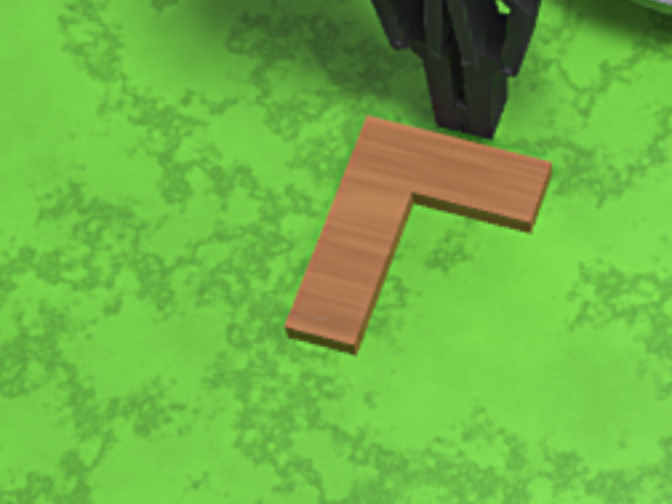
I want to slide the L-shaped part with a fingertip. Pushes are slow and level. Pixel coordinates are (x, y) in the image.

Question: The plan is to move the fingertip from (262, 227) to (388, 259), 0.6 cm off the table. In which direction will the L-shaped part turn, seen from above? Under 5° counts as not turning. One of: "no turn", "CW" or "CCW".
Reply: CCW
